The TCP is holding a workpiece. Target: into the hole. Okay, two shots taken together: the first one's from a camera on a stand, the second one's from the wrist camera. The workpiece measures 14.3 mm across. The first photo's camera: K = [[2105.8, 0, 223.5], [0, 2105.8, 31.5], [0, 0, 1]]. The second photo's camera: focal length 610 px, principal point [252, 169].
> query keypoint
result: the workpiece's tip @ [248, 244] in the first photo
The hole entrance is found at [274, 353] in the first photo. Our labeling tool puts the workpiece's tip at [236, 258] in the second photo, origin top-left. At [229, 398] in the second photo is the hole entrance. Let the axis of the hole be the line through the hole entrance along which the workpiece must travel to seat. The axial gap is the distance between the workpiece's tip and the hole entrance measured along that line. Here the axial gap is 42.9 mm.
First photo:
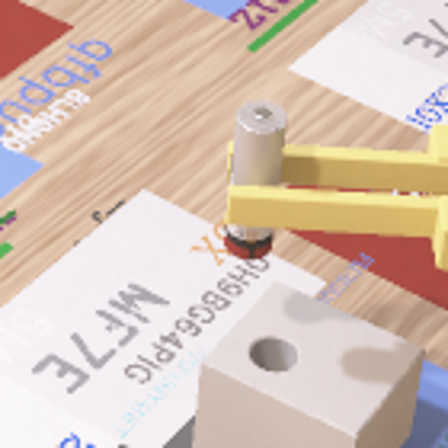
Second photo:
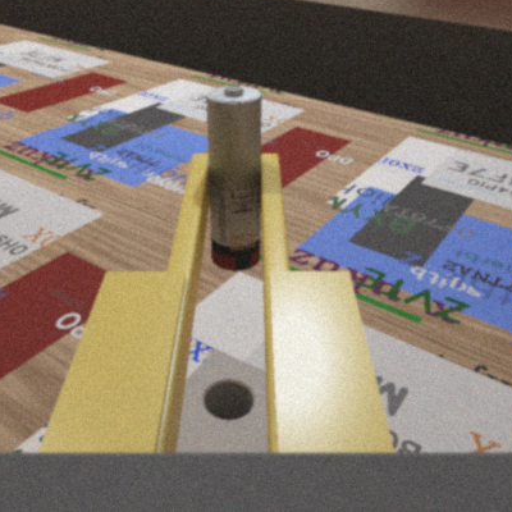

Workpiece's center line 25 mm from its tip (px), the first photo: [255, 181]
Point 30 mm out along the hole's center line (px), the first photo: [283, 280]
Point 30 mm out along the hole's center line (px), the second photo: [231, 319]
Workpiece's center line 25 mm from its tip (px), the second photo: [235, 180]
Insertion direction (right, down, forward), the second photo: [-0.04, 0.91, 0.42]
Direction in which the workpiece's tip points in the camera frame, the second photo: [0.00, 0.91, 0.42]
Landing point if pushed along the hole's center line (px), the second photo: [232, 371]
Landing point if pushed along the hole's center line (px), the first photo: [236, 349]
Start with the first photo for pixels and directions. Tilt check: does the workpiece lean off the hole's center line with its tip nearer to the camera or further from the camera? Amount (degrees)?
2 degrees further
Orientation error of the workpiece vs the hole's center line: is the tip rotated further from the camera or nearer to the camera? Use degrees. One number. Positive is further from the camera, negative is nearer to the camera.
+2
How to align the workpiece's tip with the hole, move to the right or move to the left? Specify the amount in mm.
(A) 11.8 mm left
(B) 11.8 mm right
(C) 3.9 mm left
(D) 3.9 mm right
B
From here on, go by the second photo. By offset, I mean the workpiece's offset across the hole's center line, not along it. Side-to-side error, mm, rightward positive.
0.6 mm
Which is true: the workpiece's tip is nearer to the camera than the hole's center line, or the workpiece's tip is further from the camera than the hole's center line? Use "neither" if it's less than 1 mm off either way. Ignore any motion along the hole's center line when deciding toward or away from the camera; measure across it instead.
Further
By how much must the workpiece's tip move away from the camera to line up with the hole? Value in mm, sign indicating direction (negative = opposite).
-11.7
